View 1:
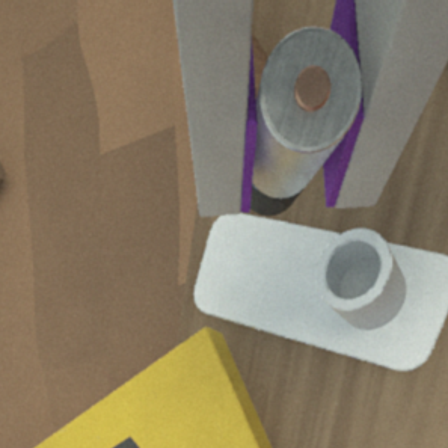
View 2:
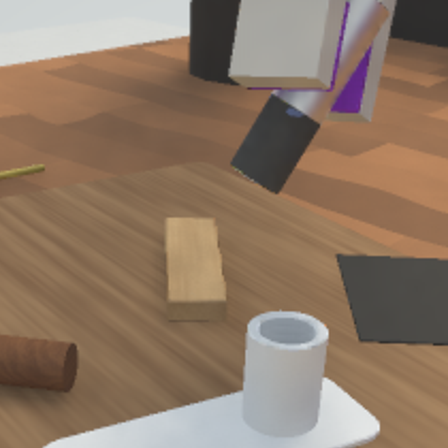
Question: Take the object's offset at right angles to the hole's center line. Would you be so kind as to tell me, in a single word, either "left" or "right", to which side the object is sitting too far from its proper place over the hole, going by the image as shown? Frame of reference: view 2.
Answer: left
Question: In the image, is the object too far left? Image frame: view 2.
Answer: Yes
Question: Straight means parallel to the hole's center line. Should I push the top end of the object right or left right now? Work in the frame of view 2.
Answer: Left
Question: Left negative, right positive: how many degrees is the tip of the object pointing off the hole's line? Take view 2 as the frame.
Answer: -27.7°
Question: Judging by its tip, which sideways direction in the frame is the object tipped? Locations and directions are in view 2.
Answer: Left
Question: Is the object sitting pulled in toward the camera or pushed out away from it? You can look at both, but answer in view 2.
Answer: Pulled in toward the camera, 2 mm.
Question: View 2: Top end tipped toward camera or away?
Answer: away
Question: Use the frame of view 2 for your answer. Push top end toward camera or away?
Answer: toward
